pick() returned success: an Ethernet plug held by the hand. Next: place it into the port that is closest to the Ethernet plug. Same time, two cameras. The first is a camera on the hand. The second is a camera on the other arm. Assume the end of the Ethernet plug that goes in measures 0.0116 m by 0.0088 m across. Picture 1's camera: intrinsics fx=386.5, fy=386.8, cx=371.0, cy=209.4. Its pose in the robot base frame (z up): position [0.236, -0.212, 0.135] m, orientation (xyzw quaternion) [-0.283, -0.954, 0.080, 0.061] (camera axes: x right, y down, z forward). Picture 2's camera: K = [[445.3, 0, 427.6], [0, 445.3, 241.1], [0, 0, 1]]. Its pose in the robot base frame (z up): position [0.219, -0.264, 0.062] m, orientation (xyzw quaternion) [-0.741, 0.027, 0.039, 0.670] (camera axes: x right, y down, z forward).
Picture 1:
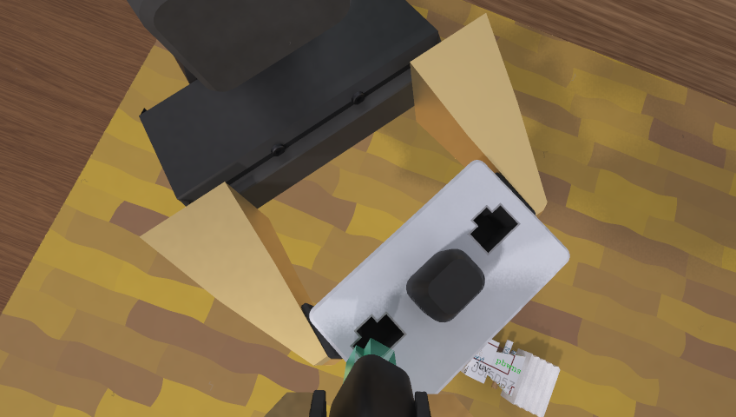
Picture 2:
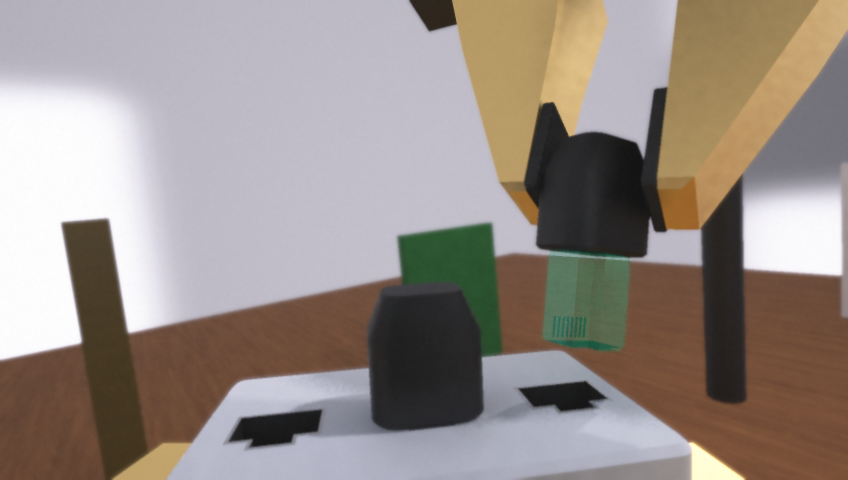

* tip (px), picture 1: (370, 364)
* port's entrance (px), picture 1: (378, 340)
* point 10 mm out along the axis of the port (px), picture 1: (381, 347)
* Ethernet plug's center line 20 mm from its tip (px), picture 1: (370, 409)
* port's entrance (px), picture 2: (561, 393)
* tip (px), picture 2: (582, 344)
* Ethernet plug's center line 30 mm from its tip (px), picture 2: (596, 164)
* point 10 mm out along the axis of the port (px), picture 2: (560, 332)
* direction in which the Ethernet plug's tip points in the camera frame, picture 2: [-0.09, 0.99, -0.05]
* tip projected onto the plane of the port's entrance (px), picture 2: (583, 386)
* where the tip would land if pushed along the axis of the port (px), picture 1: (369, 357)
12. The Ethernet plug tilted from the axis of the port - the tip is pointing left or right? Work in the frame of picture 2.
left
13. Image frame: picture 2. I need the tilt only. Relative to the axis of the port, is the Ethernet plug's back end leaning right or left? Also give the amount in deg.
right, 5 degrees
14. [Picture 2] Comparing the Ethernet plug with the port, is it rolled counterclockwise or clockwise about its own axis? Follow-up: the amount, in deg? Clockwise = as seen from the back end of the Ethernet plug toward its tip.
counterclockwise, 18 degrees
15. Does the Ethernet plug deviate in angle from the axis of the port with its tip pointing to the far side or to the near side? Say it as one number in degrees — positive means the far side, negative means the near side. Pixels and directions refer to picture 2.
-10
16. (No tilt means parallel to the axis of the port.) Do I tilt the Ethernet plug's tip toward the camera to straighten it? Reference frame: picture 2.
No.
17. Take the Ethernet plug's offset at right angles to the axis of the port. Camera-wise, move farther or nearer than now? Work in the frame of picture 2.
Nearer
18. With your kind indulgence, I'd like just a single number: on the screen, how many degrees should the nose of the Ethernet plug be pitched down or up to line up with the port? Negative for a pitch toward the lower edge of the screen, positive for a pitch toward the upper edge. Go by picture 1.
-11°
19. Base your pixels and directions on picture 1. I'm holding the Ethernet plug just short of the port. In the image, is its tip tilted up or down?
Up
